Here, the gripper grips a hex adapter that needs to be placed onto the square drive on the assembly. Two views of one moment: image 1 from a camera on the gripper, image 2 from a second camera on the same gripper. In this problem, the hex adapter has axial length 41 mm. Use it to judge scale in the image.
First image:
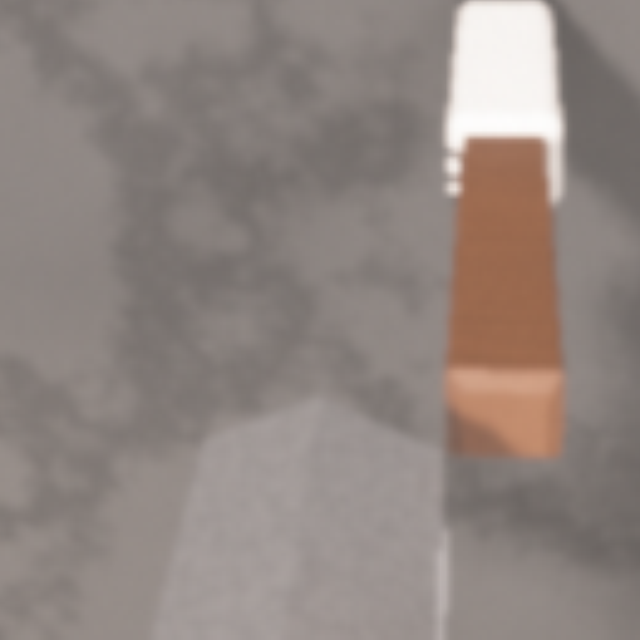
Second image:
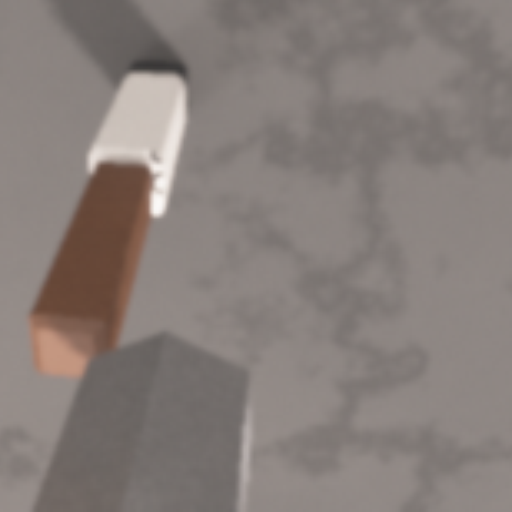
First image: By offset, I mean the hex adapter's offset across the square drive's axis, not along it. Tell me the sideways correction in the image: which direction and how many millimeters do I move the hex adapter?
Right, 13.2 mm
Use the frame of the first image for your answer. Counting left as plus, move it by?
-13.2 mm
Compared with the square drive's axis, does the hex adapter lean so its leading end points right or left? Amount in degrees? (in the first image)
1.8 degrees left
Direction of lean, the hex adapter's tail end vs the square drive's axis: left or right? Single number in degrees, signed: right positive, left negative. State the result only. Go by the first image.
+1.8
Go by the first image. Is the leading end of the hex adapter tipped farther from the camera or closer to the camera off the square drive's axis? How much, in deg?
0.5 degrees closer
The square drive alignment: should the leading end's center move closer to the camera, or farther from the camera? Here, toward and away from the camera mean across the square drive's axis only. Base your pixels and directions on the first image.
closer
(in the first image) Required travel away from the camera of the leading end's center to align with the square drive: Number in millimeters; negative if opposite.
-2.2
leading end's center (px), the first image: (326, 492)
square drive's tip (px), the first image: (504, 424)
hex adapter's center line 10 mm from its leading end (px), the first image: (315, 578)
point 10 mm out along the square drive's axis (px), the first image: (504, 500)
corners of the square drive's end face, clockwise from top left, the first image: (454, 386), (554, 387), (552, 459), (455, 458)
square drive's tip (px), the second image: (67, 353)
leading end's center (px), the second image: (170, 398)
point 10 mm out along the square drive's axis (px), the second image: (50, 402)
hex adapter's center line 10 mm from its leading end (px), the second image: (158, 455)
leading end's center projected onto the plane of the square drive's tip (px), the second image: (177, 355)
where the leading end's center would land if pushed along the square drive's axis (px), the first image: (337, 428)
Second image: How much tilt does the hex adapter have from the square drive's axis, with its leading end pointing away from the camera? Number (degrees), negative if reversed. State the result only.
+0.3
